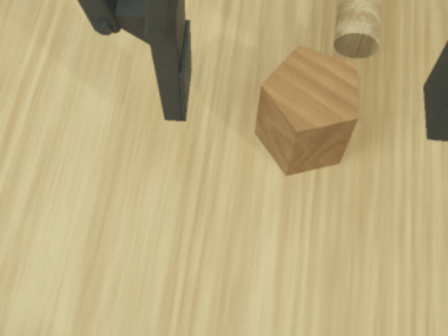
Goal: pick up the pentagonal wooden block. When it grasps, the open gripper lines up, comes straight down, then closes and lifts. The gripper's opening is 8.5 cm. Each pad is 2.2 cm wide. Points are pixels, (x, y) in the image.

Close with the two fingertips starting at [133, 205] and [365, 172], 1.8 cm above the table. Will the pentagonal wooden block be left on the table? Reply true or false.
true
